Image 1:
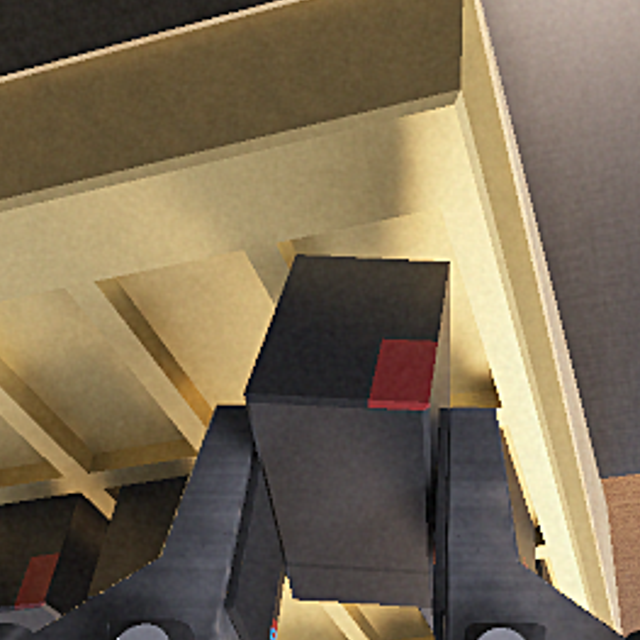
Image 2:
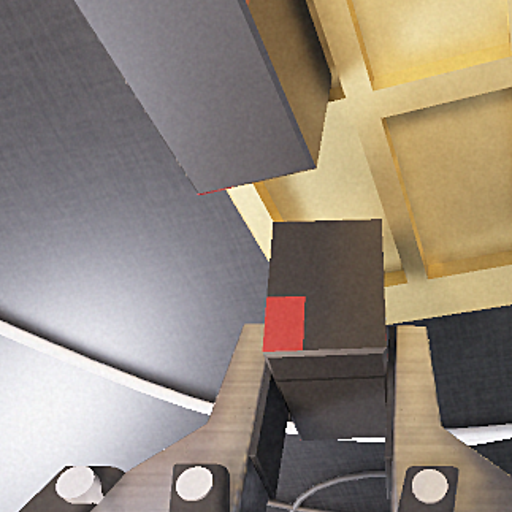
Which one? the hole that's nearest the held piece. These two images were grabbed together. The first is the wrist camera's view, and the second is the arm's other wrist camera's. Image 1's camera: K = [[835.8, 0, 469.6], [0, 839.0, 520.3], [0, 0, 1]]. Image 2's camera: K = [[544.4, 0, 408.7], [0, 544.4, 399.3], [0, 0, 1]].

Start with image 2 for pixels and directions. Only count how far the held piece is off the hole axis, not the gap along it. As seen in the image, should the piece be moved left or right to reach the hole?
Left
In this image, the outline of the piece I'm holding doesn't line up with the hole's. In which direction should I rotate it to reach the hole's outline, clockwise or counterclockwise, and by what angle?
Counterclockwise, 14°.
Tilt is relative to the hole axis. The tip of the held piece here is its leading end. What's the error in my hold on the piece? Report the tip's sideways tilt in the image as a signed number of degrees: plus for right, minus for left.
-5°
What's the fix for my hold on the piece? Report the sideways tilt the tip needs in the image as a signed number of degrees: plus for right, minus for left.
5°
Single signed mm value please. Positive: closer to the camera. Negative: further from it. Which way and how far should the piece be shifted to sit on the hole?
3.6
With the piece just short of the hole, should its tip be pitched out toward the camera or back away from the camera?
Back away from the camera
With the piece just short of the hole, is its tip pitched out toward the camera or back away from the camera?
Out toward the camera
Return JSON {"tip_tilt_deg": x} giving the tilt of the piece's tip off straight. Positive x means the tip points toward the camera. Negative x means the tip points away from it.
{"tip_tilt_deg": 7}
